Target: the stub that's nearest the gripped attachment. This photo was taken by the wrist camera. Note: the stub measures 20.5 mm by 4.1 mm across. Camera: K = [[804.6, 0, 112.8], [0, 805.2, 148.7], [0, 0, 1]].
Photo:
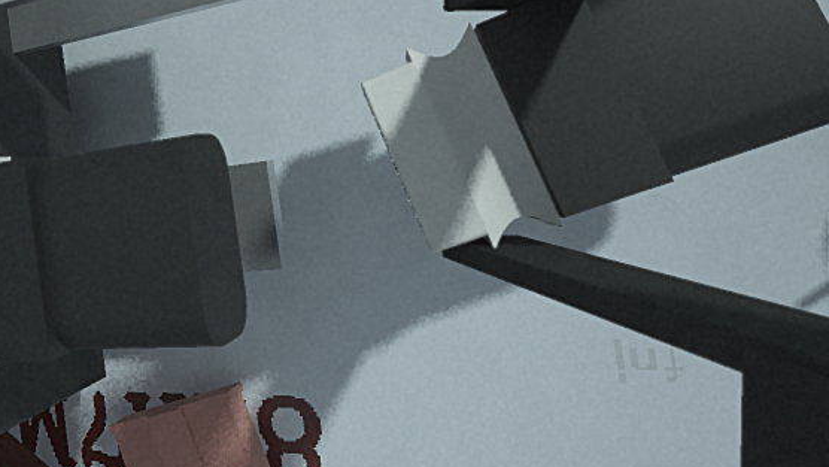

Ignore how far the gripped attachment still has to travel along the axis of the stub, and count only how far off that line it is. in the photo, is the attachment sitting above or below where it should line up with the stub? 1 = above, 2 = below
1
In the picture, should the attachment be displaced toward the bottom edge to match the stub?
Yes
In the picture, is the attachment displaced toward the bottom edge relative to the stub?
No
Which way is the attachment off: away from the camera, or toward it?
toward
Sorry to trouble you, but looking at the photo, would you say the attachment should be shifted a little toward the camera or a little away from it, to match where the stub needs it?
away
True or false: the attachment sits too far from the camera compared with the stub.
False
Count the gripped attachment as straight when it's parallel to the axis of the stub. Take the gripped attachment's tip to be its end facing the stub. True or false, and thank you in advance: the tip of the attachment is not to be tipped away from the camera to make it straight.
False
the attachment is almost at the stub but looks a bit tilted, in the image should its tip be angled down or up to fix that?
its tip should be angled up.
